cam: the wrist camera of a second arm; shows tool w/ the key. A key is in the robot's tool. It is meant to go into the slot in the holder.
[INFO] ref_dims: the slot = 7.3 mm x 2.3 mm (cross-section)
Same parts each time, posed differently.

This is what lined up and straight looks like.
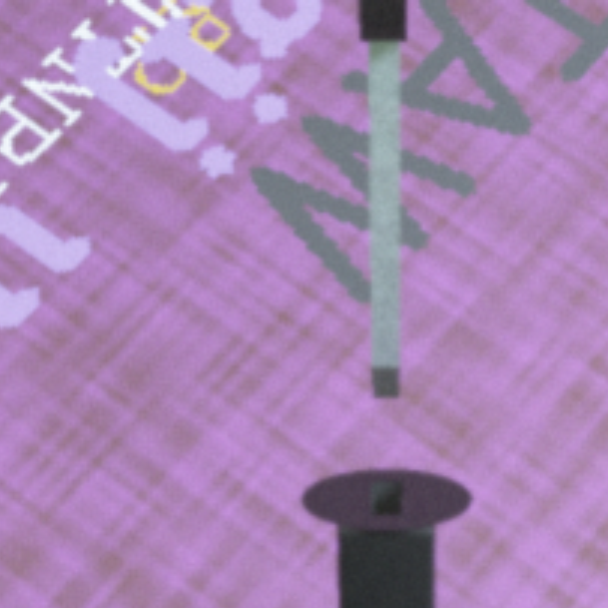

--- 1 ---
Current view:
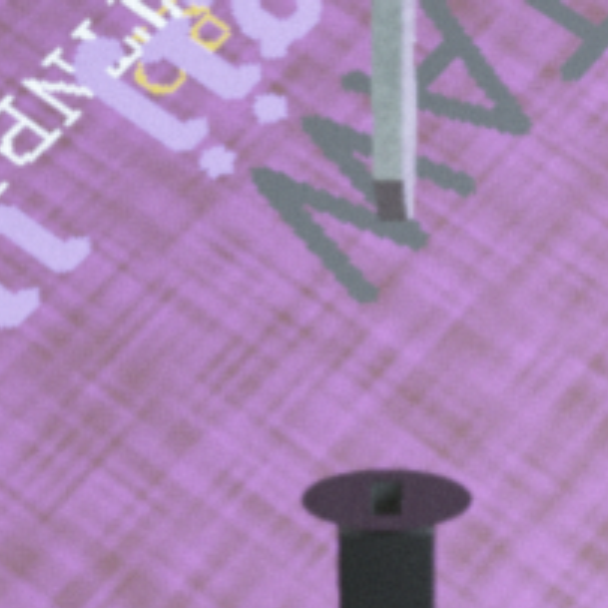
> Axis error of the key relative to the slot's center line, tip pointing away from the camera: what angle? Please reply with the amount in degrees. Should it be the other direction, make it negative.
-2
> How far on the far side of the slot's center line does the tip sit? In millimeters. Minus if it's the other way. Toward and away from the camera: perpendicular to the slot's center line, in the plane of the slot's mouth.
-4.7
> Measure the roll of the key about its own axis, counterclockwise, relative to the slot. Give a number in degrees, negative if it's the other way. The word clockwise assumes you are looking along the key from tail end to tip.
-8
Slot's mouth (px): (386, 498)

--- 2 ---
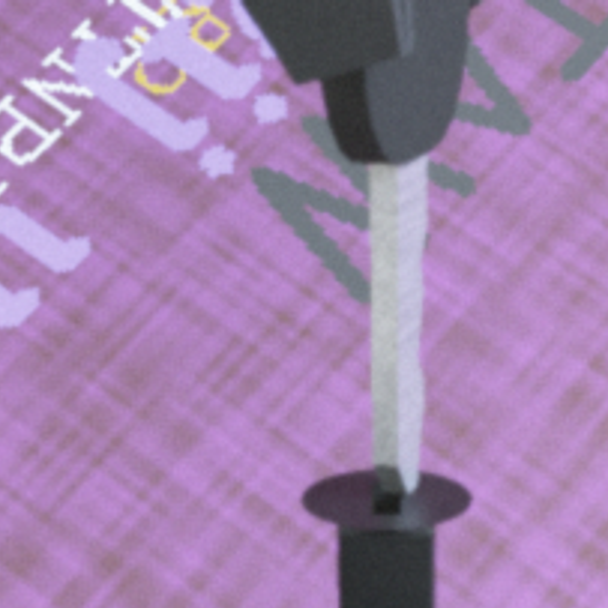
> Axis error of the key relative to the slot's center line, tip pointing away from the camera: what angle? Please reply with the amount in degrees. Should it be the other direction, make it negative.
0
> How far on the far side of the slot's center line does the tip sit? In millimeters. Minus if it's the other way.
1.0
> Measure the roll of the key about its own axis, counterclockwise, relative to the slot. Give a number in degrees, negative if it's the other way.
-18
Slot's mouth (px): (386, 498)

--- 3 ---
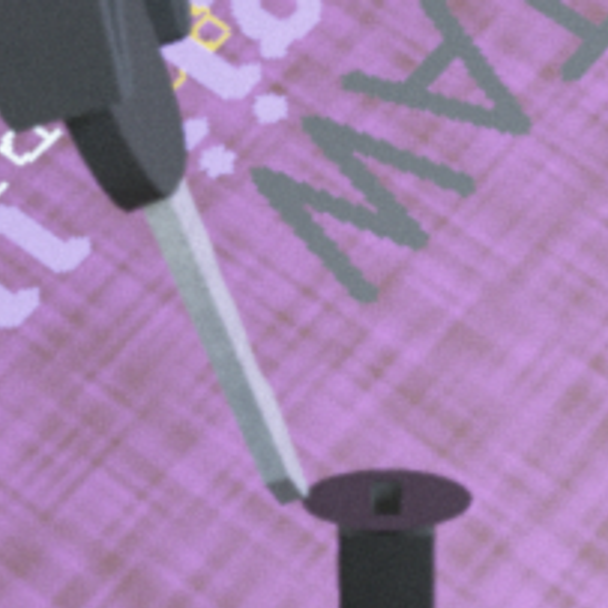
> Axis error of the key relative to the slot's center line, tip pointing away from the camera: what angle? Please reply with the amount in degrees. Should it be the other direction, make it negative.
4
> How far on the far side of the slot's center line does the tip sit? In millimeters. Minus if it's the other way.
-0.7
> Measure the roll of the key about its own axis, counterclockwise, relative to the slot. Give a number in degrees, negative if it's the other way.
0
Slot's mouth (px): (386, 498)

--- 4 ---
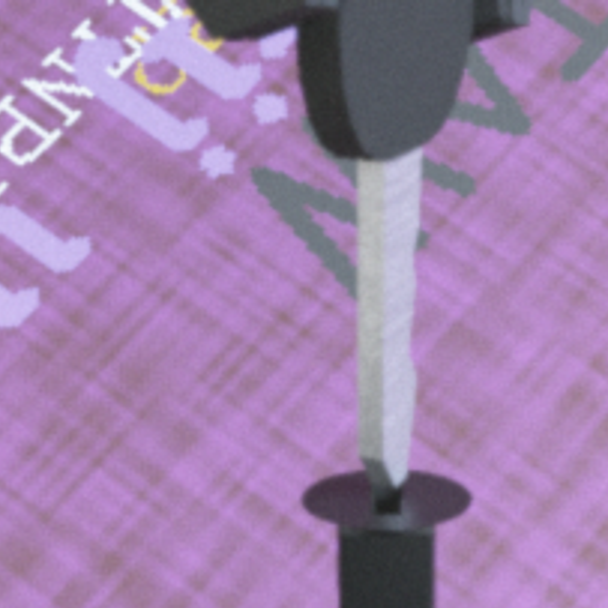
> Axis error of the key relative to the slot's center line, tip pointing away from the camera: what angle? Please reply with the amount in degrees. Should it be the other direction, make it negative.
2
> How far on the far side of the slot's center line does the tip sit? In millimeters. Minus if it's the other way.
1.2
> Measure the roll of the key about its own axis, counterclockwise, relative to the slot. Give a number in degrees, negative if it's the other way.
-22
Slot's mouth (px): (386, 498)

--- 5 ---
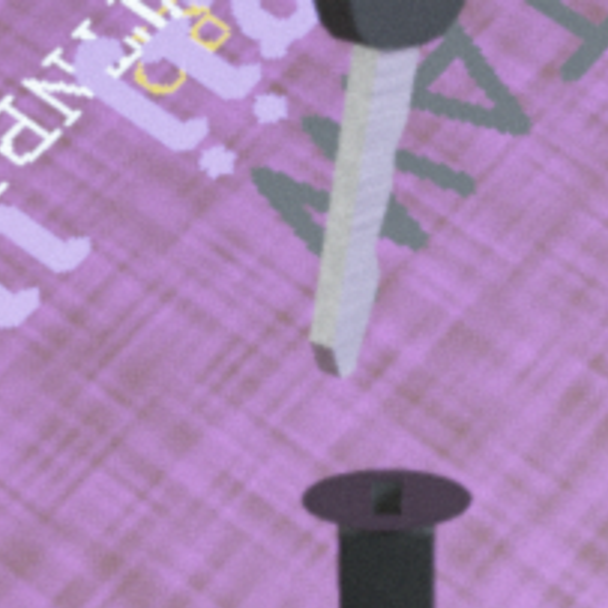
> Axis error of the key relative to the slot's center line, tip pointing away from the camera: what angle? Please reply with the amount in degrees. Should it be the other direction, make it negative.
4
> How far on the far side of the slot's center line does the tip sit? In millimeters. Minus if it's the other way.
7.9
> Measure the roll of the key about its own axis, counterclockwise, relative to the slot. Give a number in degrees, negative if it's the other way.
-25
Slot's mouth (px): (386, 498)

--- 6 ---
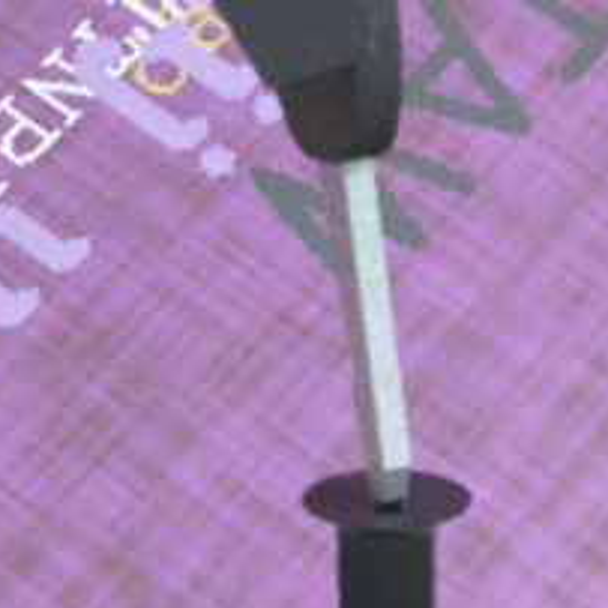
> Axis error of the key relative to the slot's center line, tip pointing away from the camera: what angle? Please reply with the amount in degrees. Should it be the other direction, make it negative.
-4
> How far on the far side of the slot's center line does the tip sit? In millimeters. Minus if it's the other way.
-1.2
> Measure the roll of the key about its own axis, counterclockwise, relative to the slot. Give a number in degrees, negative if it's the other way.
18
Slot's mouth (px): (386, 498)

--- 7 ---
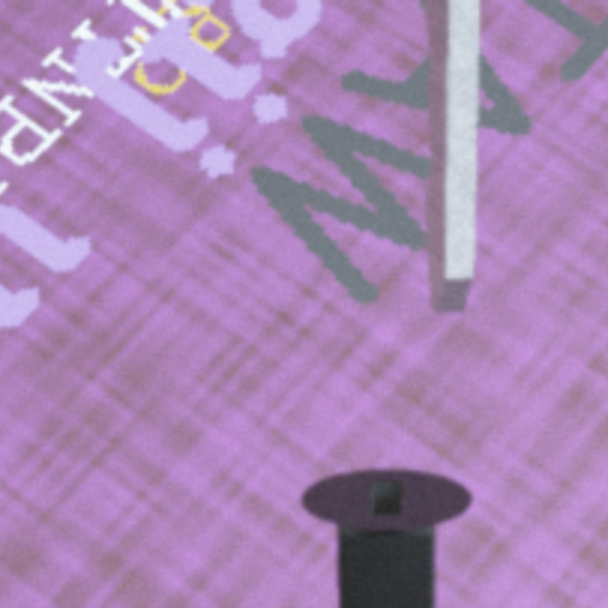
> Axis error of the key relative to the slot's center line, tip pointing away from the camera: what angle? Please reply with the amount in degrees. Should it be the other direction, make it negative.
0
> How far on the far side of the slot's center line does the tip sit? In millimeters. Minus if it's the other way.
0.1
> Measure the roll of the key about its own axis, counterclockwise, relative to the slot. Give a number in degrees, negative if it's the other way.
12
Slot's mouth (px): (386, 498)
